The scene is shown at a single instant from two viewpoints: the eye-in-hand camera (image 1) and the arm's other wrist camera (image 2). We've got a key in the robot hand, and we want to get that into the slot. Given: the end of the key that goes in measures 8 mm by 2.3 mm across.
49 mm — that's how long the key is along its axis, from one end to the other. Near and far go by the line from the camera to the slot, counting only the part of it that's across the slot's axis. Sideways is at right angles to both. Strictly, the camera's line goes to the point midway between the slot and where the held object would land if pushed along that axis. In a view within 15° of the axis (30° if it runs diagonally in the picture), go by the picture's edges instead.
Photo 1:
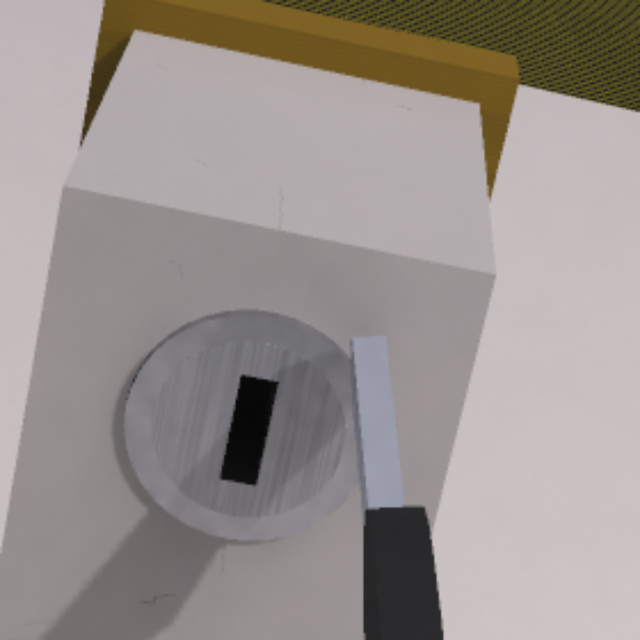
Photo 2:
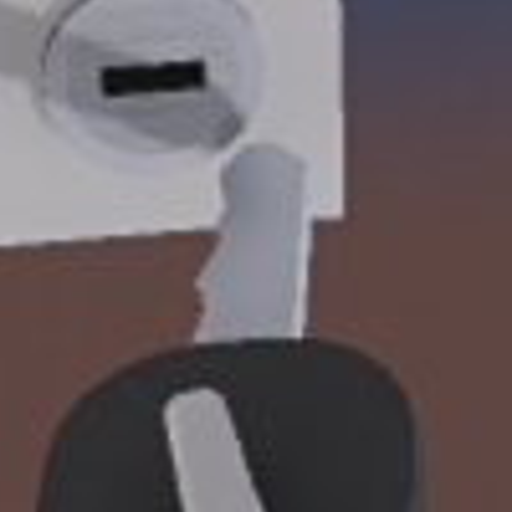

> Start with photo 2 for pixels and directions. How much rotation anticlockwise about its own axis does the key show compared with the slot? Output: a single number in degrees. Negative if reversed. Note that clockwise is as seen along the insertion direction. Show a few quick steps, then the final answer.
Across its leading end, its midline runs from x=247, y=156 to x=277, y=152
Matched to the slot, that would run from x=246, y=153 to x=277, y=155
So it's rolled about 12° anticlockwise
Answer: 12
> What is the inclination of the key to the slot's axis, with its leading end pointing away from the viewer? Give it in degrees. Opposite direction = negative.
-4
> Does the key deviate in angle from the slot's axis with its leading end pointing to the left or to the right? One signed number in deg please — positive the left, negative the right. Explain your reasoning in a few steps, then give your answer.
Leading end at x=262, y=154
30 mm back along its center line: x=235, y=422
If it were straight, that would be at x=345, y=375
The difference has a component of 119.4 px to the left
At about 14.35 px/mm, that's 119.4 / 14.35 = 8.3 mm
Its back end leans asin(8.3 / 30) = 16° that way, so its leading end points to the right
Answer: -16
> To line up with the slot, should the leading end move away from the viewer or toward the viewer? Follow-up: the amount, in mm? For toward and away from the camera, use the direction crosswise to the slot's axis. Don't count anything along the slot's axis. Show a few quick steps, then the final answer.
Photo 2: leading end at x=262, y=154, slot at x=153, y=78
Photo 1: leading end at x=366, y=354, slot at x=248, y=430
Let g be the gap along the axis, d the offset away from photo 2's camera, and s the offset to the right in photo 2
s ≈ 6.2 mm
In photo 2 it looks 8.2 mm out along the axis: 0.5 g + 0.87 d - 0.02 s = 8.2
In photo 1 it looks 7.3 mm across the axis (right is positive): 0.98 d - 0.21 s = 7.3
Solving: g = 1.4 mm, d = 8.8 mm
Answer: toward, 8.8 mm
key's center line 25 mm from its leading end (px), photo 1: x=391, y=608
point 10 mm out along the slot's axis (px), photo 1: x=238, y=492
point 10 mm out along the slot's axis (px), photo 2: x=173, y=141
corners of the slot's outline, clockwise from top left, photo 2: x=99, y=67, x=205, y=58, x=207, y=88, x=101, y=97
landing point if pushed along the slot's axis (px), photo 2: x=258, y=145
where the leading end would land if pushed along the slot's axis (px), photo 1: x=366, y=347
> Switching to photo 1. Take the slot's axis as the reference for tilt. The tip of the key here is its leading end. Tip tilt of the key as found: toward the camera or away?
As found, the tip is tilted 15° toward the camera.
